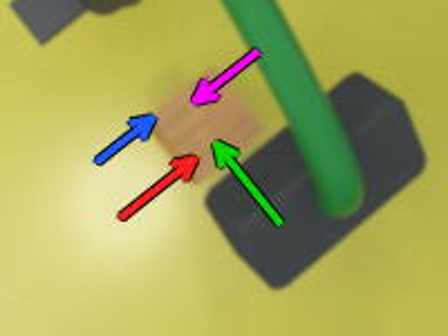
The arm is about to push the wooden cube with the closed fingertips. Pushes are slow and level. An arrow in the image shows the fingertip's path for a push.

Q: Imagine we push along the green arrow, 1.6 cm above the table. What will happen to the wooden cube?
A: It slides along with almost no turn.
